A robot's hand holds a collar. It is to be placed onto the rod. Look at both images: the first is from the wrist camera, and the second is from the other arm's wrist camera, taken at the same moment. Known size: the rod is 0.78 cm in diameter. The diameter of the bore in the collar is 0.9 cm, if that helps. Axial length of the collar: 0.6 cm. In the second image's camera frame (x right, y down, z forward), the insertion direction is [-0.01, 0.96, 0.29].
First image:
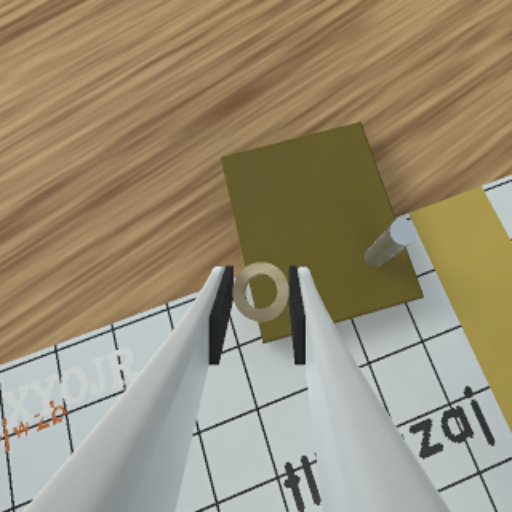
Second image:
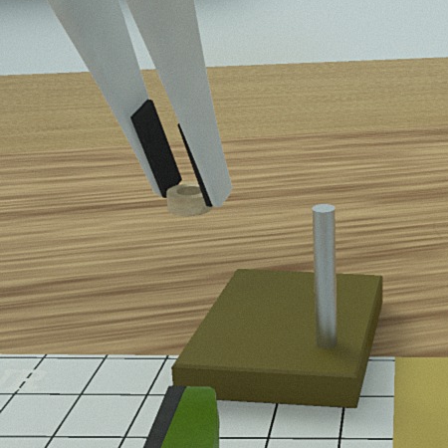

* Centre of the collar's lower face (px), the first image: [261, 292]
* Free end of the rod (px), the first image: [403, 231]
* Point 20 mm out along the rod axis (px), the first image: [420, 216]
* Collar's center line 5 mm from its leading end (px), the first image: [260, 291]
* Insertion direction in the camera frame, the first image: [0.02, 0.38, 0.92]
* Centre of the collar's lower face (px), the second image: [191, 208]
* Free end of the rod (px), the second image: [323, 208]
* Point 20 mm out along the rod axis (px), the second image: [322, 152]
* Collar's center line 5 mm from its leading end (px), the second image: [190, 194]
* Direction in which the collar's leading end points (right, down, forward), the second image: [-0.03, 0.96, 0.29]
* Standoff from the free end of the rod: 0 mm
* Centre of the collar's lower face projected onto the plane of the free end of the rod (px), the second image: [191, 209]
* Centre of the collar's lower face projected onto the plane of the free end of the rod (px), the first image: [261, 293]
